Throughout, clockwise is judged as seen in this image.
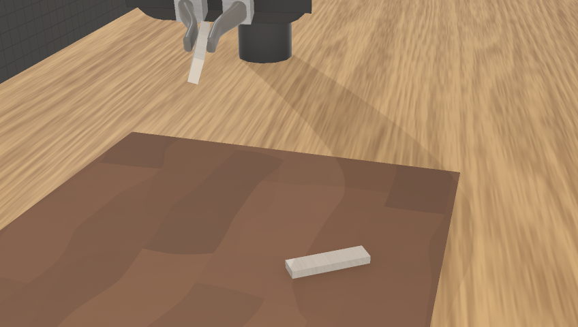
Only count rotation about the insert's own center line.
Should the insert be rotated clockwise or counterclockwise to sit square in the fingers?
Counterclockwise
